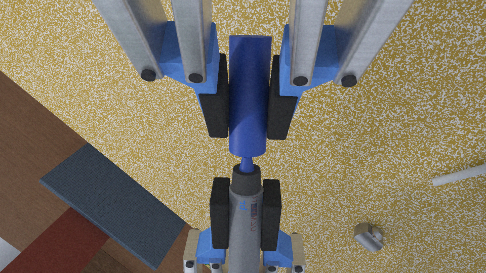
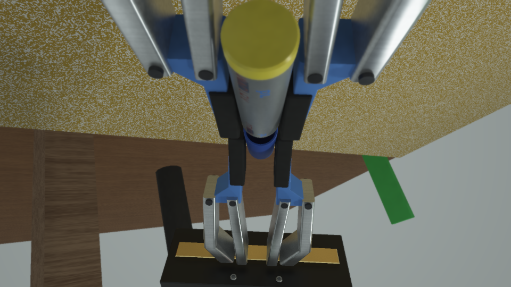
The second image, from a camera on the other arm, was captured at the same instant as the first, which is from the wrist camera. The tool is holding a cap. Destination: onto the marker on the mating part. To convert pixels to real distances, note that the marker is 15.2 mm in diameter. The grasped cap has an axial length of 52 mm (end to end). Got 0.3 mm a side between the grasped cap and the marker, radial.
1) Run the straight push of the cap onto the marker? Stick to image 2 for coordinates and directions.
Yes. It's lined up and straight, so guide it straight on.
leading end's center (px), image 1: (247, 149)
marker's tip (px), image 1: (247, 156)
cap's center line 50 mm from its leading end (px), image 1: (250, 41)
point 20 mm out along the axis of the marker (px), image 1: (248, 117)
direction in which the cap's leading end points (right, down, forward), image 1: [-0.02, 0.93, 0.37]
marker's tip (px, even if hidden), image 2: (260, 127)
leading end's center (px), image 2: (260, 129)
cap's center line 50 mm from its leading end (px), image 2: (260, 145)
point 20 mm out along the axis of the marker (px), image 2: (260, 135)
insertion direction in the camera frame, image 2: [-0.02, -0.18, -0.98]
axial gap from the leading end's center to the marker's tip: 3.4 mm
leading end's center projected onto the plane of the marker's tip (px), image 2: (260, 127)
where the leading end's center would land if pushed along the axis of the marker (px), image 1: (247, 156)
